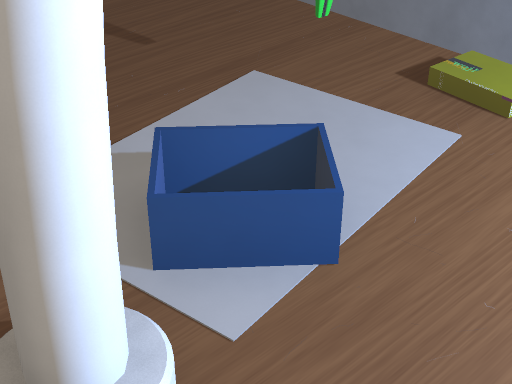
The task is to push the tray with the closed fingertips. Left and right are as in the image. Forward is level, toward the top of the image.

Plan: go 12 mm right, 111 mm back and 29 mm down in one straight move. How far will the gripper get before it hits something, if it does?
All the way
